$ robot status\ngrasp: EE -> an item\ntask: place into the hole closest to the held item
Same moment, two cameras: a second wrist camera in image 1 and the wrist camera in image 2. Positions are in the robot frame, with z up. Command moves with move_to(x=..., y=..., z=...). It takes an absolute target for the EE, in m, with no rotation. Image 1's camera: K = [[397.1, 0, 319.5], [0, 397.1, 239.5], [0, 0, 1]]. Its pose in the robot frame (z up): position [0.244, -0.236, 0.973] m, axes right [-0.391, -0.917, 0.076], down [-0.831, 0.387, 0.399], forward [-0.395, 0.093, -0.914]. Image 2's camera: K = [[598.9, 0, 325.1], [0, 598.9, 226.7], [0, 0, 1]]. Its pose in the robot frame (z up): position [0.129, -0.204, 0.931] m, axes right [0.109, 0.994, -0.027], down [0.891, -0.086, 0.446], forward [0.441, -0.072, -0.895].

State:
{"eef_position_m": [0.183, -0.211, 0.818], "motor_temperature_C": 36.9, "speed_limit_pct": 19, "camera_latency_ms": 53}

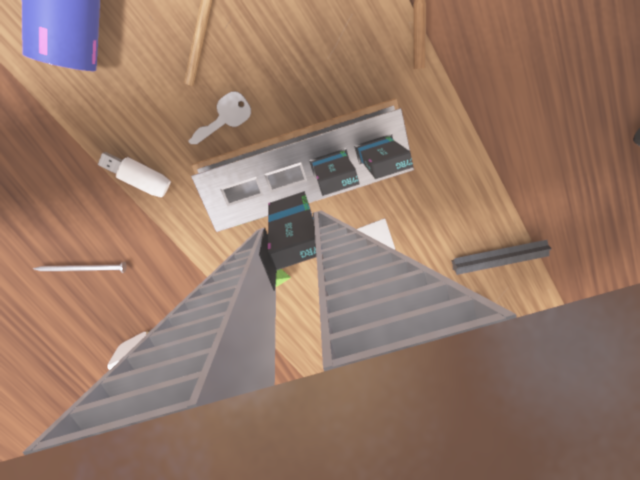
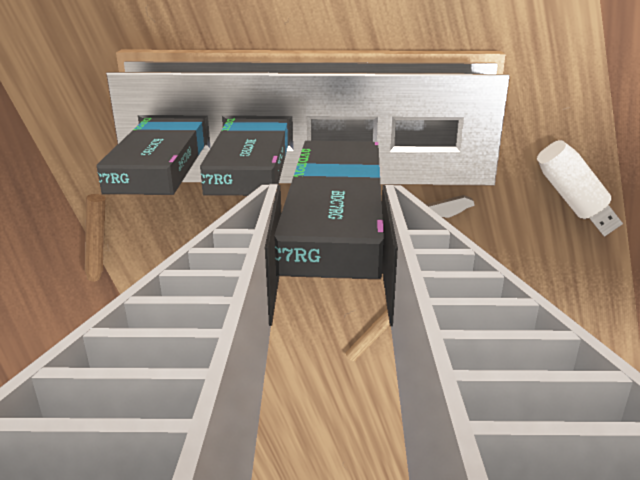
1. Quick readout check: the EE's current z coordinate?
0.818 m

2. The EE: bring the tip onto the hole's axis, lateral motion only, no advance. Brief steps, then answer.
Now at [0.183, -0.211, 0.818]
Move by [0.005, 0.000, 0.000]
x: 0.183 + 0.005 = 0.188
y: -0.211 + 0.000 = -0.211
z: 0.818 + 0.000 = 0.818
=> move_to(x=0.188, y=-0.211, z=0.818)

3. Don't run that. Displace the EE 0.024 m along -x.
move_to(x=0.159, y=-0.211, z=0.818)
